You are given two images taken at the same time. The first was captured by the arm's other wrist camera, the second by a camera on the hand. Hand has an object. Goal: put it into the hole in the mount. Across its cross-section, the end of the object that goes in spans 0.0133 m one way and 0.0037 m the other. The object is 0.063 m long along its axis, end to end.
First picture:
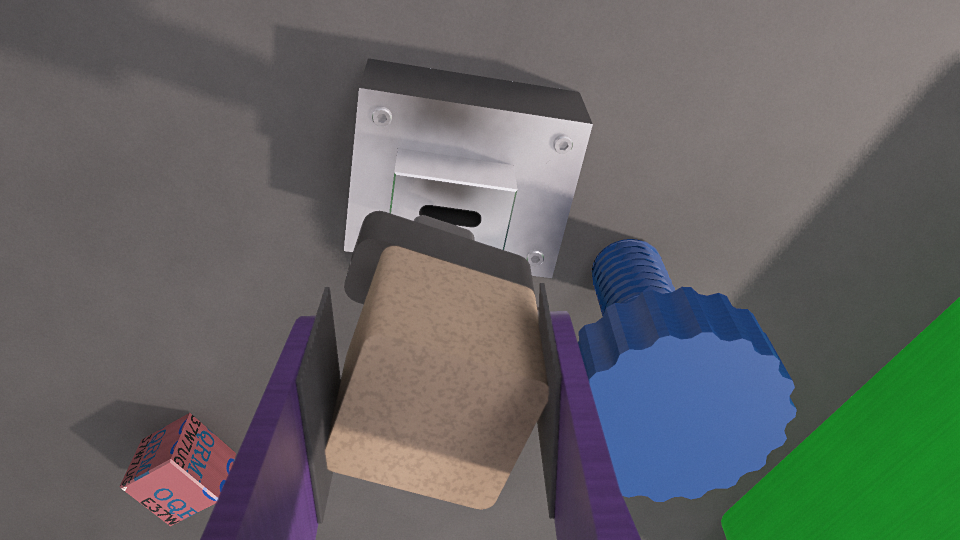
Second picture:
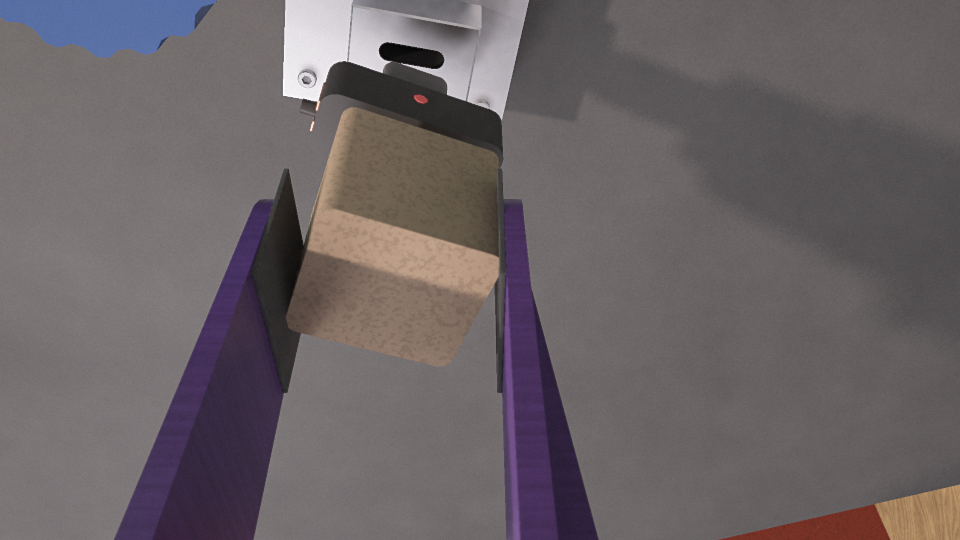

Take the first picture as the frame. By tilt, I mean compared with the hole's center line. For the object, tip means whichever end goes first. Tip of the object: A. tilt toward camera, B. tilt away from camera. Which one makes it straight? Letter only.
A
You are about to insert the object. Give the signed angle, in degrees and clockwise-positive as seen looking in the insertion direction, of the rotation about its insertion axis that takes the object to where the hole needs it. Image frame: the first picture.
-10.6°
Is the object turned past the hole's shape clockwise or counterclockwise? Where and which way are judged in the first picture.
clockwise
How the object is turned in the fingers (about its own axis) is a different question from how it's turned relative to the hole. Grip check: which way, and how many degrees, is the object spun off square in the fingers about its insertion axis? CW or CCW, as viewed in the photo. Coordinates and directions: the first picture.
CW 21.0°
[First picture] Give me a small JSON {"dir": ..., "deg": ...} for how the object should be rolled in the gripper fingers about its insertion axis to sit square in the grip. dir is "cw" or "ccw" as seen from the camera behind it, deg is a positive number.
{"dir": "ccw", "deg": 21.0}
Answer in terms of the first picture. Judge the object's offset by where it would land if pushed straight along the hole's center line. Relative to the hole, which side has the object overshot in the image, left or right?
Left
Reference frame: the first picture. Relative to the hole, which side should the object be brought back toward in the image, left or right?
Right
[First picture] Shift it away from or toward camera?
Away
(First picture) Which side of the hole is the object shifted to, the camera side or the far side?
The camera side, 1.0 mm.
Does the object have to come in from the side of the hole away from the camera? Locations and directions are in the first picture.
No
